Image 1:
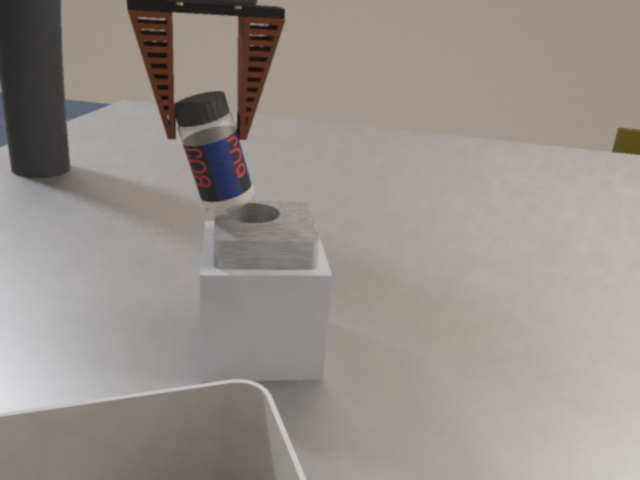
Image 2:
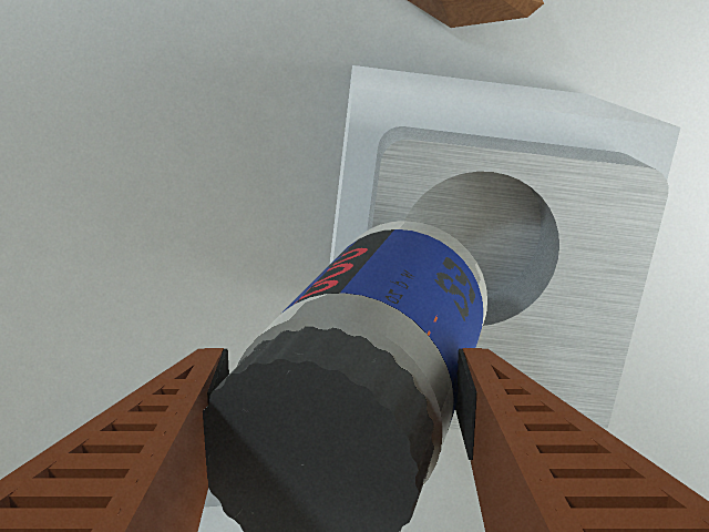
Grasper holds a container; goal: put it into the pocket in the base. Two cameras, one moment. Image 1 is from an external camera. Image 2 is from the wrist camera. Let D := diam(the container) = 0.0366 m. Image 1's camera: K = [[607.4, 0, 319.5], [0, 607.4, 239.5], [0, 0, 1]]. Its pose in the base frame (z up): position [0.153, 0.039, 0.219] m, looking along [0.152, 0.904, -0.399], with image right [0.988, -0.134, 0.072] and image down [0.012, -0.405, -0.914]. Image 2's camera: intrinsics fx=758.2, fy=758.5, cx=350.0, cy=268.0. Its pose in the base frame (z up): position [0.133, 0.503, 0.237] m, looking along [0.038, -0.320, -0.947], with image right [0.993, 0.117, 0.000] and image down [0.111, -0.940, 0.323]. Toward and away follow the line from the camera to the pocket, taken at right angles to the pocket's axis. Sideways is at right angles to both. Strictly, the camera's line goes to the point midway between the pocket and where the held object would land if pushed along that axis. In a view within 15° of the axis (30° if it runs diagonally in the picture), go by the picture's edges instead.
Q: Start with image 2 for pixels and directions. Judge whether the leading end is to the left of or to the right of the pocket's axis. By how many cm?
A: 1.9 cm left
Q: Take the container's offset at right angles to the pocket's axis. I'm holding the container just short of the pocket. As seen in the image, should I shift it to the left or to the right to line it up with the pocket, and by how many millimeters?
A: To the right, 19 mm
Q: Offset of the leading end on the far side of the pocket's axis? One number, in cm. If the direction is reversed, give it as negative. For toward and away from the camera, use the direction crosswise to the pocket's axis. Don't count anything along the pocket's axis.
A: 0.0
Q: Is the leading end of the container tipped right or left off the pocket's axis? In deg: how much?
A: 16 degrees right
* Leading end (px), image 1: [229, 202]
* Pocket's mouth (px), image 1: [252, 212]
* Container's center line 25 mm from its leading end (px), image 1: [219, 169]
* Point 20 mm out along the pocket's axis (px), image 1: [253, 186]
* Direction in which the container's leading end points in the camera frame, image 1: [0.21, 0.86, 0.46]
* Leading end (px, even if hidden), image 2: [410, 293]
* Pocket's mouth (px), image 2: [478, 251]
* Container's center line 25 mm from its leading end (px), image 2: [384, 335]
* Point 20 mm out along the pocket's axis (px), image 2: [492, 278]
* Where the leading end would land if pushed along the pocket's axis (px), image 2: [407, 278]
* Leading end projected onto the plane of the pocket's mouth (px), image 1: [229, 216]
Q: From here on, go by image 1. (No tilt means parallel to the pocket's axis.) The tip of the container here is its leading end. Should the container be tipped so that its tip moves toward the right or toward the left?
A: Its tip should move toward the left.
